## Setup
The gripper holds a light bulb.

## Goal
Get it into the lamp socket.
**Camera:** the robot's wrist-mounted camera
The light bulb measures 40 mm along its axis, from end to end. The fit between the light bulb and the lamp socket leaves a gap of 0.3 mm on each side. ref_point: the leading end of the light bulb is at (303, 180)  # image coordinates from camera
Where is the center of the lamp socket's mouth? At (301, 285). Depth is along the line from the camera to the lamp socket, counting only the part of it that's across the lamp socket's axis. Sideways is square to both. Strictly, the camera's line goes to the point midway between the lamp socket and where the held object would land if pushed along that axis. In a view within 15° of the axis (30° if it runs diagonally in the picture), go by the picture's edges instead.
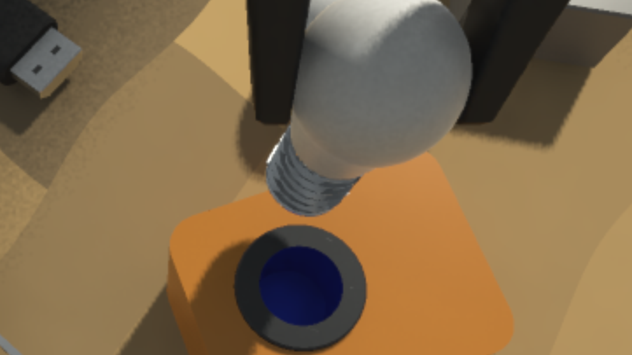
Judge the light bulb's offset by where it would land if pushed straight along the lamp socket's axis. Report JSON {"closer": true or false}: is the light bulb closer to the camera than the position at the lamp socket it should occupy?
{"closer": false}
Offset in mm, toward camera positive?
-12.9 mm
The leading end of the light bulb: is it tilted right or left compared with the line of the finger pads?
left
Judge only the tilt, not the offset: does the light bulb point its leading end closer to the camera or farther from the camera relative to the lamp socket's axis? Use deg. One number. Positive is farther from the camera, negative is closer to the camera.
-7
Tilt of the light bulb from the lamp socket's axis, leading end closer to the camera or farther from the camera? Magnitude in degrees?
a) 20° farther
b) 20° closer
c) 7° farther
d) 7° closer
d
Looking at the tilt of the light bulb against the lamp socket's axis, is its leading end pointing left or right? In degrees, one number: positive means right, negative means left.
-7
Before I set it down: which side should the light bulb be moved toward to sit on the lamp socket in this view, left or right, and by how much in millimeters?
Right, 7.7 millimeters
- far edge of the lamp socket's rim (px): (318, 250)
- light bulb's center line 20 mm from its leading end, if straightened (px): (330, 120)
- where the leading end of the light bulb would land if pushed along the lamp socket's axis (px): (293, 204)
